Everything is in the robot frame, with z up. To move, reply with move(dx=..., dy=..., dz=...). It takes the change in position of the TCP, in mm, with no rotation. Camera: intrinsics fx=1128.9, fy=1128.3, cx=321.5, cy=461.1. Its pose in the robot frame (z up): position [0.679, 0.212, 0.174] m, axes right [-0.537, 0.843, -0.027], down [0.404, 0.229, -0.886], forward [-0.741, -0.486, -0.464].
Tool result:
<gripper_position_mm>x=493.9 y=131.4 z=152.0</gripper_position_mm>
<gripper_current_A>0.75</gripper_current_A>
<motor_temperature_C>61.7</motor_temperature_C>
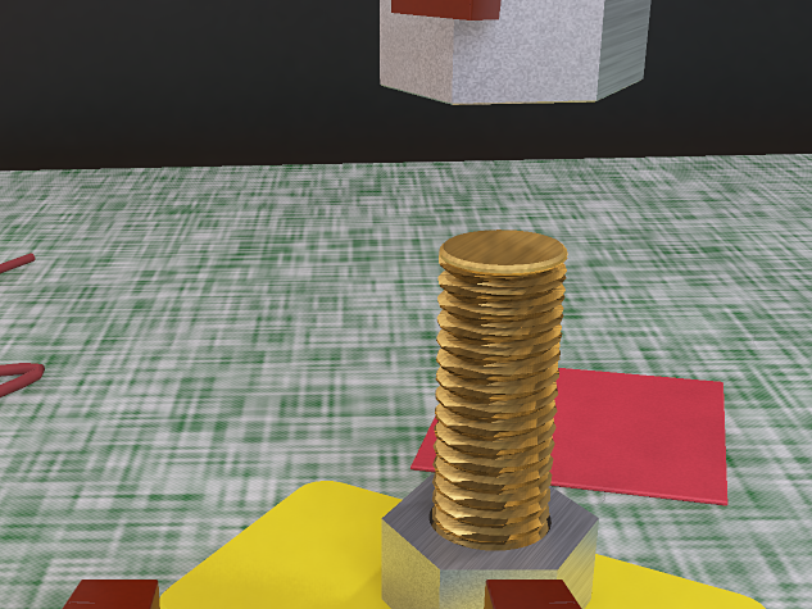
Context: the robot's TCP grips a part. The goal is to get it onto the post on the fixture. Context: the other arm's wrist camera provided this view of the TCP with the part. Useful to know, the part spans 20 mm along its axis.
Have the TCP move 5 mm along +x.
move(dx=5.0, dy=0.0, dz=0.0)
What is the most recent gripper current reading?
0.75 A
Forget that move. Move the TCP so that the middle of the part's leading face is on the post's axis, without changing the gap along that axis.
move(dx=0.1, dy=0.1, dz=0.0)
